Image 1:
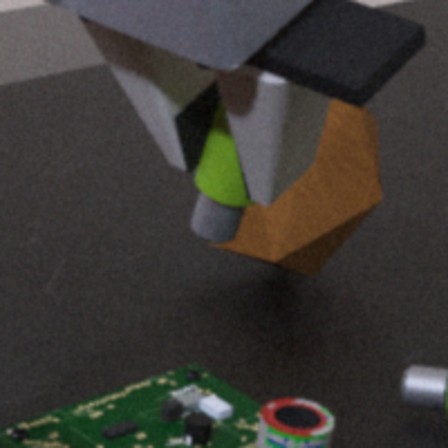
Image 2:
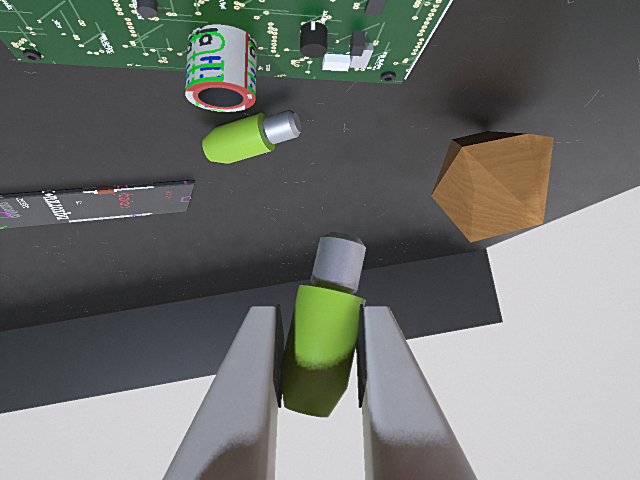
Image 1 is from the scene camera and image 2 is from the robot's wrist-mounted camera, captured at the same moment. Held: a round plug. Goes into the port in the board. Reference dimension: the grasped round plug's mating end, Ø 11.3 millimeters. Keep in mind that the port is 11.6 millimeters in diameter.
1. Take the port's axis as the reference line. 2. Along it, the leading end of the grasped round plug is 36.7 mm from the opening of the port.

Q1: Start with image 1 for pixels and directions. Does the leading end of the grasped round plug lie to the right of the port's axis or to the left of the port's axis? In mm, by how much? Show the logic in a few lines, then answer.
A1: Tip at [211, 234], port at [297, 417]
Gap along the axis ≈ 36.7 mm
Pushed straight in, it lands at [194, 368]
Its miss has a component of 108.4 px to the left
Scale that way ≈ 4.11 px/mm
Offset = 108.4 / 4.11 = 26.4 mm
Answer: Left, 26.4 mm
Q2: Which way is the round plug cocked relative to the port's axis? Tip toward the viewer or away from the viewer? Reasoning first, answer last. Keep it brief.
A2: If it were straight, the round plug would be seen about 66° from end-on
It's seen about 58° from end-on
Its tail end leans 66 - 58 = 8° toward the viewer, so its tip points away from the viewer
Answer: Away
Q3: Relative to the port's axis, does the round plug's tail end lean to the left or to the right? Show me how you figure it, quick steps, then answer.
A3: Tip at [211, 234]
20 mm back along its center line: [234, 165]
If it were straight, that would be at [221, 157]
The difference has a component of 14.5 px to the right
At about 4.25 px/mm, that's 14.5 / 4.25 = 3.4 mm
Its tail end leans asin(3.4 / 20) = 10° that way, so its tip points to the left
Answer: Right
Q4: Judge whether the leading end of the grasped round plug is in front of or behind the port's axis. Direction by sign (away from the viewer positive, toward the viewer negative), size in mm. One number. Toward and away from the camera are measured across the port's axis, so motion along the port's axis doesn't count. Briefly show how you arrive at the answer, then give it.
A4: Image 1: tip at [211, 234], port at [297, 417]
Image 2: tip at [344, 236], port at [220, 97]
Let g be the gap along the axis, d the offset away from image 1's camera, and s the offset to the right in image 1
s ≈ -26.4 mm
In image 1 it looks 40.0 mm out along the axis: 0.87 g + 0.49 d + 0.02 s = 40.0
In image 2 it looks 30.5 mm across the axis (right is positive): 0.73 d - 0.68 s = 30.5
Solving: g = 36.9 mm, d = 17.2 mm
Answer: +17.2
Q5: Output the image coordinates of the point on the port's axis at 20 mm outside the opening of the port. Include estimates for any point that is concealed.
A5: [308, 343]
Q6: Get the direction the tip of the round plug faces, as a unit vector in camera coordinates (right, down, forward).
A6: [-0.28, 0.81, 0.51]
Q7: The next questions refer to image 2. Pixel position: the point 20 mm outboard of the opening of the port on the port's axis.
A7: [218, 172]
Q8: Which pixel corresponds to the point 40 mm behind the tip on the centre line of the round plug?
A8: [308, 404]
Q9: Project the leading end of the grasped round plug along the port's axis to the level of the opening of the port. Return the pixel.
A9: [343, 95]
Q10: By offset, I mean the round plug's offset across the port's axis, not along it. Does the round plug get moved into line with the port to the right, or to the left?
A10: left
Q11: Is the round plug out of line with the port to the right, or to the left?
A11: right
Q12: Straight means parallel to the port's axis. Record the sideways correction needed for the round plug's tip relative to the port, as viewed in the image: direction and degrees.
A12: Left, 13°
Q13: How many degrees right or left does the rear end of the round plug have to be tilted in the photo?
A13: 13° right.
